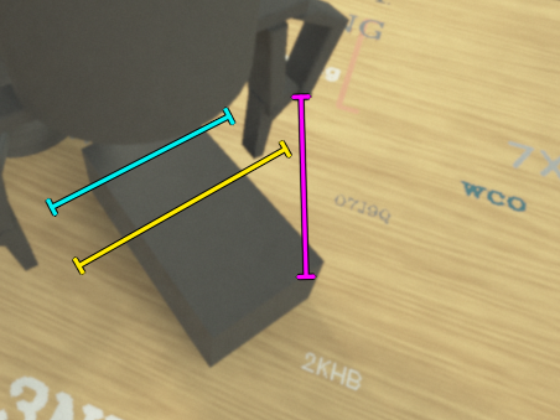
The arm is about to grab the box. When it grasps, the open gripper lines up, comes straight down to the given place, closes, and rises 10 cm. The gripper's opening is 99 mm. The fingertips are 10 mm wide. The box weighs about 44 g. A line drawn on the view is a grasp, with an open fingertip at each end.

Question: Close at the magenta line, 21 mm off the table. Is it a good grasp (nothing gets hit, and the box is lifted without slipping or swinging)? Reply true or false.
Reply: false
